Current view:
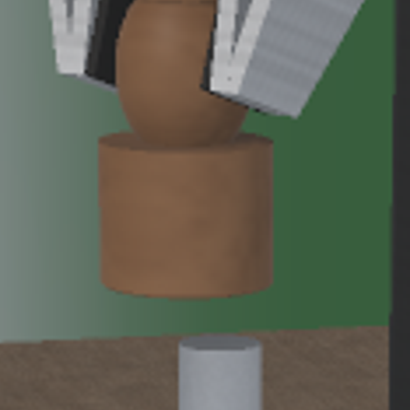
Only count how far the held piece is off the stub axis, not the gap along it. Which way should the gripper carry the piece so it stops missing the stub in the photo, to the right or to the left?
It should carry it to the right.
